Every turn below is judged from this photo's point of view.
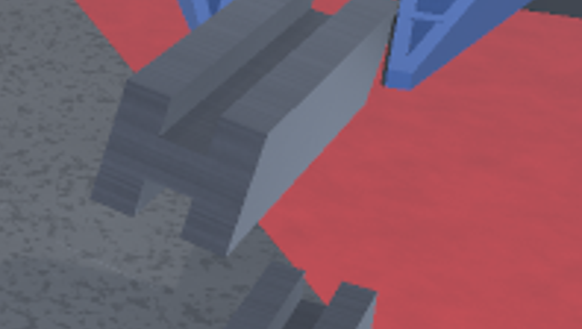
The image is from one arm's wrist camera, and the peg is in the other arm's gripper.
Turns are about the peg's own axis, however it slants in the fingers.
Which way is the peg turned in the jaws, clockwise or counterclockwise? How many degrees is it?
10 degrees clockwise
